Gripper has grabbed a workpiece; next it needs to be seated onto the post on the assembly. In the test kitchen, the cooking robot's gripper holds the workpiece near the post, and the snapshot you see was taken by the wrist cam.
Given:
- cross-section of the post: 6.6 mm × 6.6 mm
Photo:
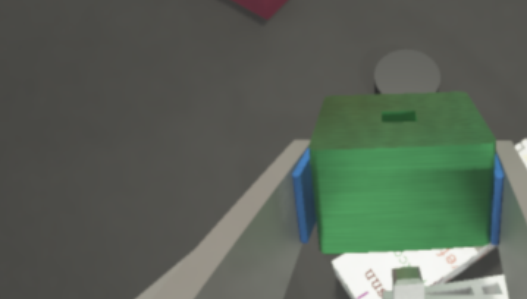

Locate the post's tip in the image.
(407, 272)
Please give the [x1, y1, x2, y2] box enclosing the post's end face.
[395, 265, 419, 279]
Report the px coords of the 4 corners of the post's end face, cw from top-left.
(395, 267), (416, 265), (419, 278), (397, 279)
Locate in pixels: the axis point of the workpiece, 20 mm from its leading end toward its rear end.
(399, 125)
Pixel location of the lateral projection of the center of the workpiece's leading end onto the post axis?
(405, 223)
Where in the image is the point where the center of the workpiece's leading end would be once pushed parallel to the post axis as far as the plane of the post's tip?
(402, 258)
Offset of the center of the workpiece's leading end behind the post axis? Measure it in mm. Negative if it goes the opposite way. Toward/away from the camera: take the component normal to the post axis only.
6
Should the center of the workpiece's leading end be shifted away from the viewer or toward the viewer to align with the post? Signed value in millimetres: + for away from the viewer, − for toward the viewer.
-6
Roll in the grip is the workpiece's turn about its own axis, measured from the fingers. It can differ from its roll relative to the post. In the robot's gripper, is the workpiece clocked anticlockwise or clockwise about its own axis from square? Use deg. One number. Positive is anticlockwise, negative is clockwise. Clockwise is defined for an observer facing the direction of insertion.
6
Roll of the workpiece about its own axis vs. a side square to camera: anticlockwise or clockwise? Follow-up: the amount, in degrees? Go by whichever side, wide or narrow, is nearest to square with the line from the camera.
Anticlockwise, 2°
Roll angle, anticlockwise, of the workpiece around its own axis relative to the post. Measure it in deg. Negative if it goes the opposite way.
-3
